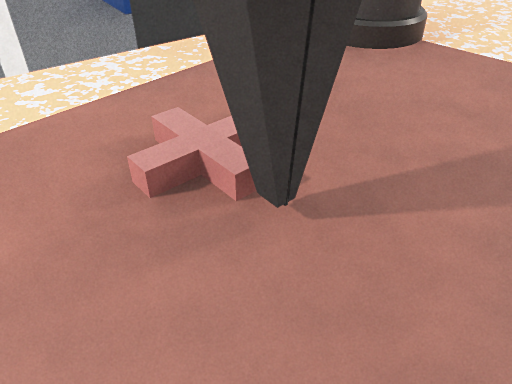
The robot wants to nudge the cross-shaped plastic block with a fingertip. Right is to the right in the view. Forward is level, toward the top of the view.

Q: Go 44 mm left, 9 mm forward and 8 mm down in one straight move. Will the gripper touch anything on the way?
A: Yes.
